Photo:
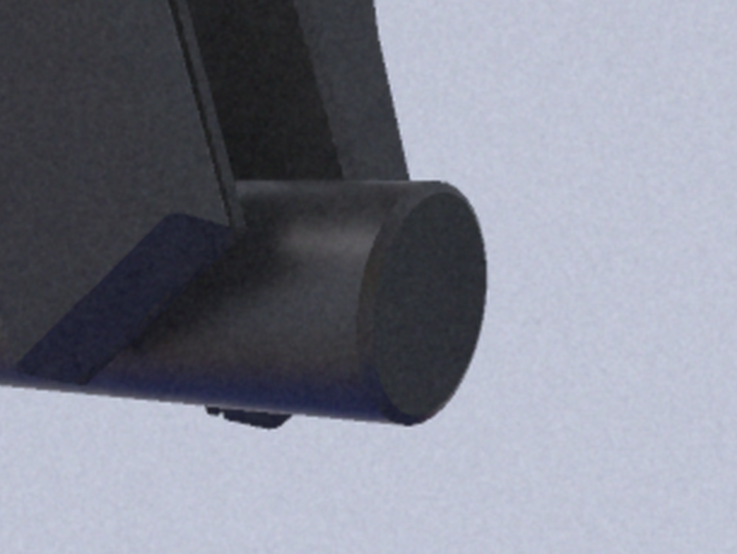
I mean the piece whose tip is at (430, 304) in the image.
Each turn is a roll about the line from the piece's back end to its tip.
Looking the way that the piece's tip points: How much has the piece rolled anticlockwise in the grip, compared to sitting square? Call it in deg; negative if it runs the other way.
1
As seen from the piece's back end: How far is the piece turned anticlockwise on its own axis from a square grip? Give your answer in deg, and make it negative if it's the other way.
1
